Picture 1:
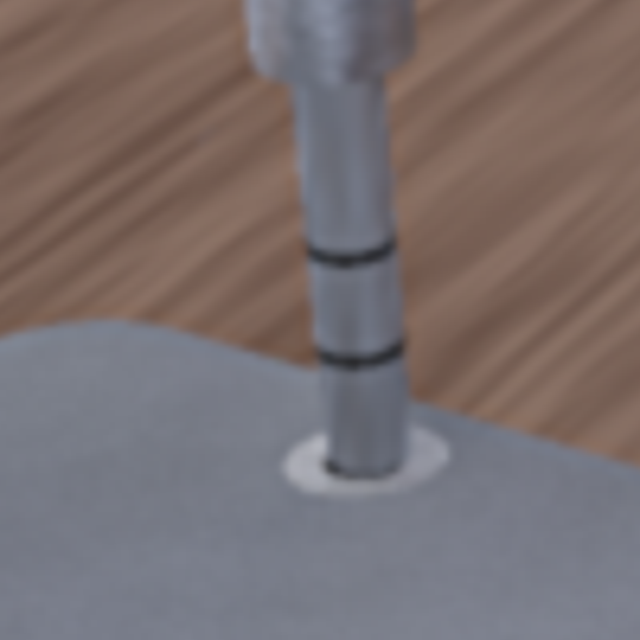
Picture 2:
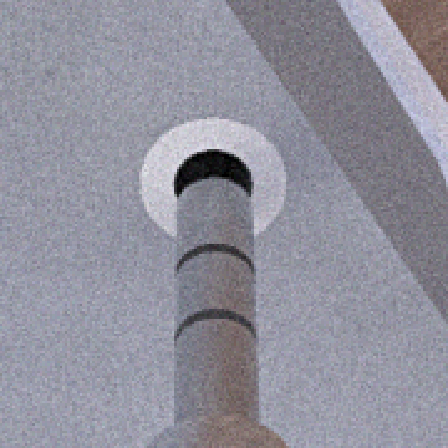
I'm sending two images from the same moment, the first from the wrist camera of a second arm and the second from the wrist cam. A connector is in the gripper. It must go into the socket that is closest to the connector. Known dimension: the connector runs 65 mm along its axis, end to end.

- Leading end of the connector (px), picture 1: [371, 464]
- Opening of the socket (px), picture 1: [366, 459]
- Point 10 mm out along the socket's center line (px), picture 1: [352, 327]
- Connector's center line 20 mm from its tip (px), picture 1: [347, 197]
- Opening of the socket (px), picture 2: [213, 184]
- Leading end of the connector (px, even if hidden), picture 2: [214, 203]
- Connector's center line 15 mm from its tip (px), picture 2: [215, 327]
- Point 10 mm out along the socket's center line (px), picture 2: [214, 259]
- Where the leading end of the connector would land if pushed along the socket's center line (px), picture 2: [214, 201]
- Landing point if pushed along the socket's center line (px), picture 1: [371, 468]

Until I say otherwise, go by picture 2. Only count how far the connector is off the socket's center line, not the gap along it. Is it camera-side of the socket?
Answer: No.

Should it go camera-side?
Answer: Yes.

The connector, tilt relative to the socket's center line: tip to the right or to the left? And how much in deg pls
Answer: Left, 0.1 degrees

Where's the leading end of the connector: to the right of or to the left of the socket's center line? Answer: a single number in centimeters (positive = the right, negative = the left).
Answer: 0.00

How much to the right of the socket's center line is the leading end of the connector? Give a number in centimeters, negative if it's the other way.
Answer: 0.00
